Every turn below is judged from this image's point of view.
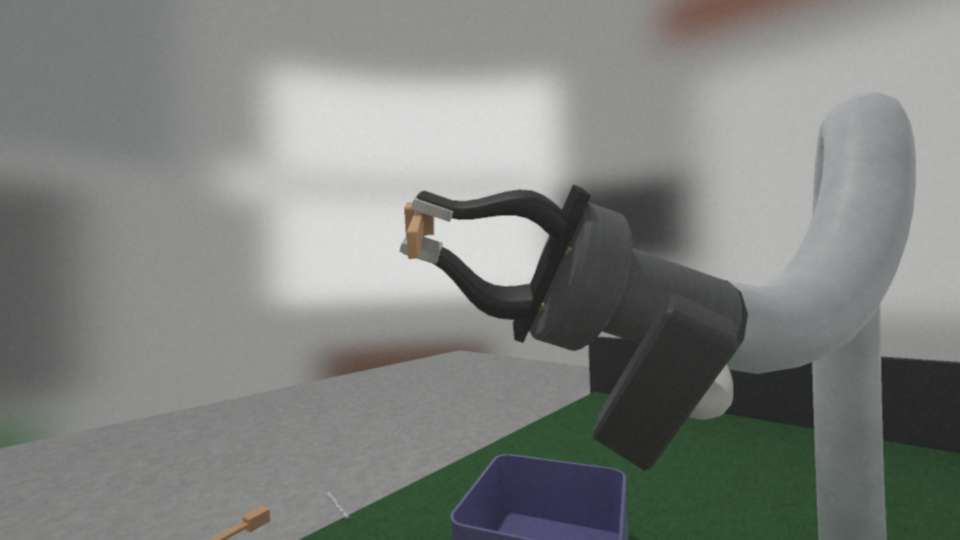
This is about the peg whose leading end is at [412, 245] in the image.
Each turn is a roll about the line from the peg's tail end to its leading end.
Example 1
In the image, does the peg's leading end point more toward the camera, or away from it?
Toward

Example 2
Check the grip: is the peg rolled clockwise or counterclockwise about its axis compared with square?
Counterclockwise

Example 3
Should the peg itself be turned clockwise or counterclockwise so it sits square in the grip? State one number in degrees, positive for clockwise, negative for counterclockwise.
19
